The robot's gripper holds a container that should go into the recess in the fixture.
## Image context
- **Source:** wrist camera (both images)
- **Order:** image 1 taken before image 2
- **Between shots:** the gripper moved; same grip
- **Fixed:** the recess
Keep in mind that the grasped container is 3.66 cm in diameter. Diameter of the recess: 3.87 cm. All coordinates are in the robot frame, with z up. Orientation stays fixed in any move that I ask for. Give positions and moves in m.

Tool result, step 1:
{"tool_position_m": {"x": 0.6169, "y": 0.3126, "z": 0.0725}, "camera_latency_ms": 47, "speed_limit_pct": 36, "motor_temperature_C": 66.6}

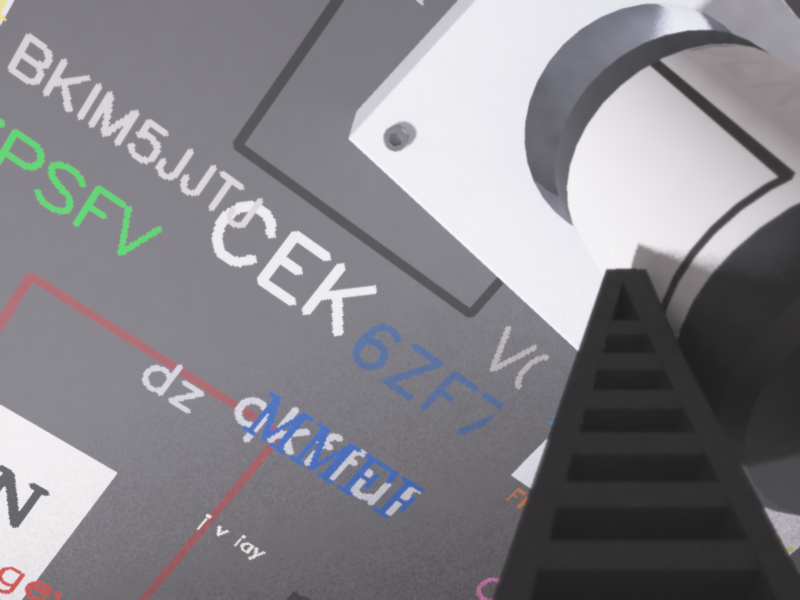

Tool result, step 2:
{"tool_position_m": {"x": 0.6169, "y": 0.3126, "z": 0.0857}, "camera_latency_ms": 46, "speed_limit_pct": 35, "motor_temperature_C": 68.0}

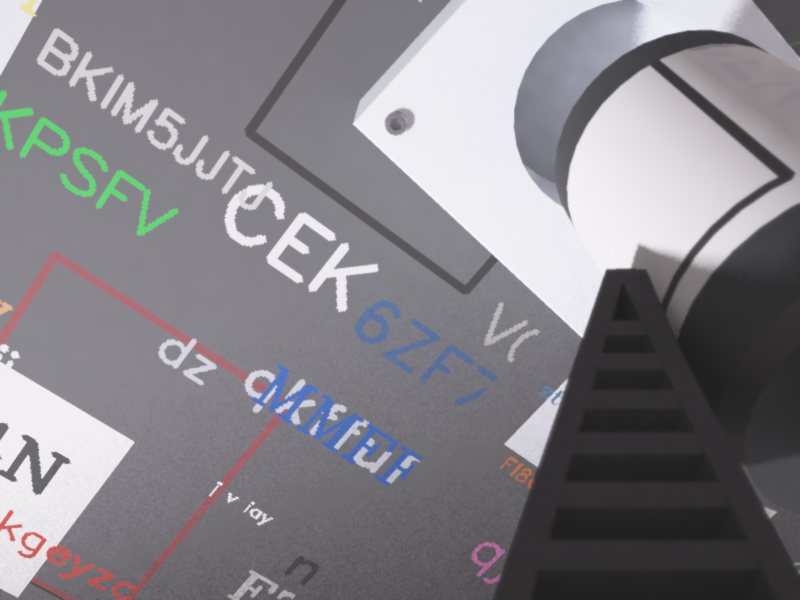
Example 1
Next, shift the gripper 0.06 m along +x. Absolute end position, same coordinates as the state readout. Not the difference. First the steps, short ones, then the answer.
Now at {"x": 0.6169, "y": 0.3126, "z": 0.0857}
Move by {"x": 0.0600, "y": 0.0000, "z": 0.0000}
x: 0.6169 + 0.0600 = 0.6769
y: 0.3126 + 0.0000 = 0.3126
z: 0.0857 + 0.0000 = 0.0857
Answer: {"x": 0.6769, "y": 0.3126, "z": 0.0857}
